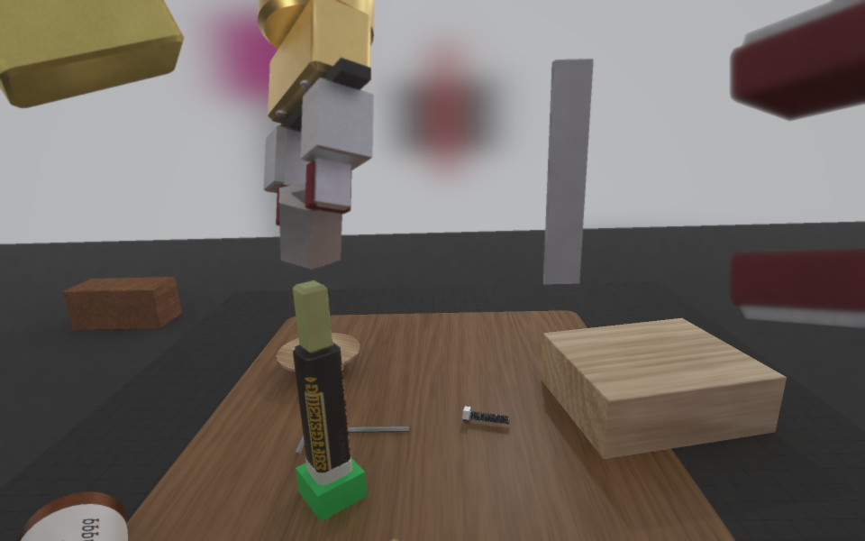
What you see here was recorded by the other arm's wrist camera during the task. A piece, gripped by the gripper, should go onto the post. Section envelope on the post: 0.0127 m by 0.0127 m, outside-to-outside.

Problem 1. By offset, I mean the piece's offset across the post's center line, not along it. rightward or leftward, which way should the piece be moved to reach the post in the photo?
leftward
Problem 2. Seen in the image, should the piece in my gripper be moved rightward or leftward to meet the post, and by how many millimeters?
Leftward, 2.2 mm
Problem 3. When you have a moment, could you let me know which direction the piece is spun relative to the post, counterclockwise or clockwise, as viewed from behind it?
Counterclockwise
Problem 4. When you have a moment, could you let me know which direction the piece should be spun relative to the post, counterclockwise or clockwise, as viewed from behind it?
Clockwise
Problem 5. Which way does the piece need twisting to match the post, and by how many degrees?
Clockwise, 7°
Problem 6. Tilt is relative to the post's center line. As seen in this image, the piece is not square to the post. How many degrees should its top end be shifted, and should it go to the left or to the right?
5 degrees, to the left
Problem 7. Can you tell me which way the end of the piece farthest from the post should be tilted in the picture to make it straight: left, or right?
Left
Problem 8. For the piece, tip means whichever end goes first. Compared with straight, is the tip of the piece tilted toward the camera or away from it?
The tip is tilted 17° away from the camera.
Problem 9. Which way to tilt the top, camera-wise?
Away from the camera.
